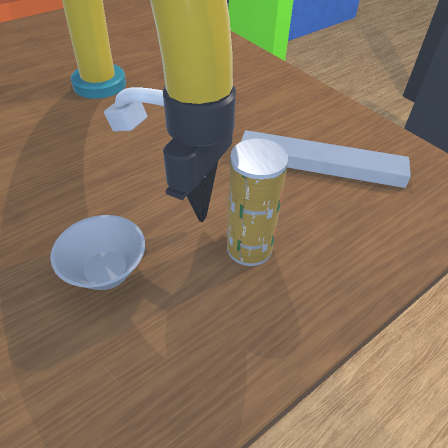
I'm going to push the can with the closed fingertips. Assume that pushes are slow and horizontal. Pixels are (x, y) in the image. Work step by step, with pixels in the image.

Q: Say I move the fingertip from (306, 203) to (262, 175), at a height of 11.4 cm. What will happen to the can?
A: Center of mass: (253, 207)
The push is 11.4 cm up, and the edge of the base is 2.6 cm past the center of mass.
Tipping takes table friction over about 0.2, and most tables have more.
Answer: It starts to tip over.
